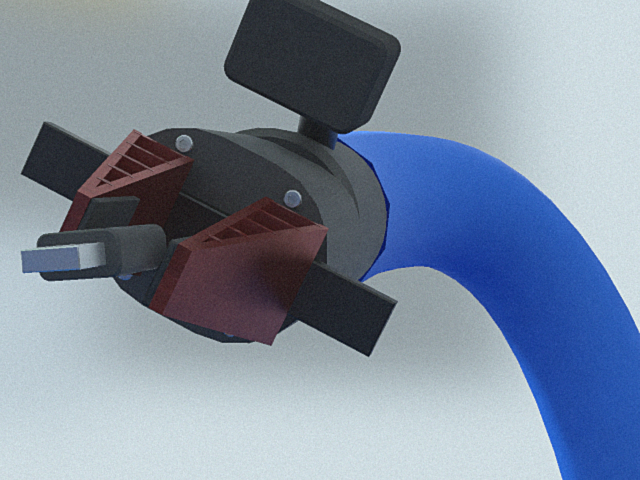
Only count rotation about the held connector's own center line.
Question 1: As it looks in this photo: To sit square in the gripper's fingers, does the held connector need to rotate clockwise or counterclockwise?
Clockwise

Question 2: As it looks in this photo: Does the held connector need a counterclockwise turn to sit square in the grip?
No

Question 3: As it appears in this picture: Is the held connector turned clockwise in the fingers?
No
